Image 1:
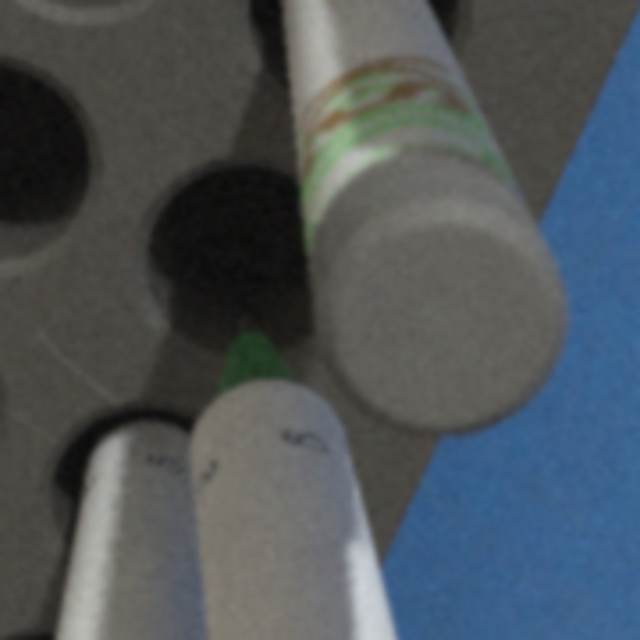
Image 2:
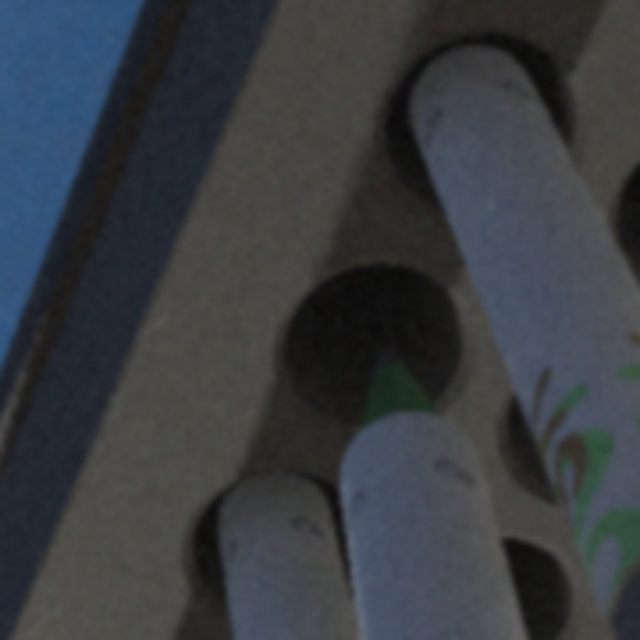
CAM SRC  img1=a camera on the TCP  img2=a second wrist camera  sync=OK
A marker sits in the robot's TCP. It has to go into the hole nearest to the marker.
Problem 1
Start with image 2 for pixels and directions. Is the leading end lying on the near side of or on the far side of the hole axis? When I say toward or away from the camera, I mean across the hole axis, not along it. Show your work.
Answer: Image 2: leading end at (386, 353), hole at (375, 352)
Image 1: leading end at (245, 322), hole at (246, 267)
Let g be the gap along the axis, d the offset away from image 2's camera, and s the offset to the right in image 2
s ≈ 1.1 mm
In image 2 it looks 0.4 mm out along the axis: 0.49 g + 0.87 d = 0.4
In image 1 it looks 5.6 mm out along the axis: 0.28 g - 0.92 d + 0.27 s = 5.6
Solving: g = 7.2 mm, d = -3.6 mm
=> Near side

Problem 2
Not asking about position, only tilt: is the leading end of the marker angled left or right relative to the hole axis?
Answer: Right

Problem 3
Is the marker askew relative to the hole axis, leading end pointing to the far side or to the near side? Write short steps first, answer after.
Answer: Leading end at (386, 353)
50 mm back along its center line: (430, 578)
If it were straight, that would be at (465, 616)
The difference has a component of 44.9 px to the near side
At about 9.04 px/mm, that's 44.9 / 9.04 = 5.0 mm
Its back end leans asin(5.0 / 50) = 6° that way, so its leading end points to the far side
=> Far side

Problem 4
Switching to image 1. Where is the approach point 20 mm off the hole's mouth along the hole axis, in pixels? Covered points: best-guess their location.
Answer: (246, 326)

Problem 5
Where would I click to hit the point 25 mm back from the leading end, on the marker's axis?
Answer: (264, 428)

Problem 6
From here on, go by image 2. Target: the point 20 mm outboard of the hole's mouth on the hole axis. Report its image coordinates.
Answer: (402, 442)

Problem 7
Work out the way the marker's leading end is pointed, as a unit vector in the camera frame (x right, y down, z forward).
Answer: [-0.05, -0.47, 0.88]

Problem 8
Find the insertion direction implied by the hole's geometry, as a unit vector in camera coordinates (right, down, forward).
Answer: [-0.12, -0.54, 0.83]

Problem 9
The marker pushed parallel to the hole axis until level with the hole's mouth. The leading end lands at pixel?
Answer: (377, 322)

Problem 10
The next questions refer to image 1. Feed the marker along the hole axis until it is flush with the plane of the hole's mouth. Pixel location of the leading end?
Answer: (245, 301)

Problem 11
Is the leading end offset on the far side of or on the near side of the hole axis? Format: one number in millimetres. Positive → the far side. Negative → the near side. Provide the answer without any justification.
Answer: 3.7

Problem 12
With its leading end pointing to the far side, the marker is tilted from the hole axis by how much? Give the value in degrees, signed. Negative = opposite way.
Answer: -5
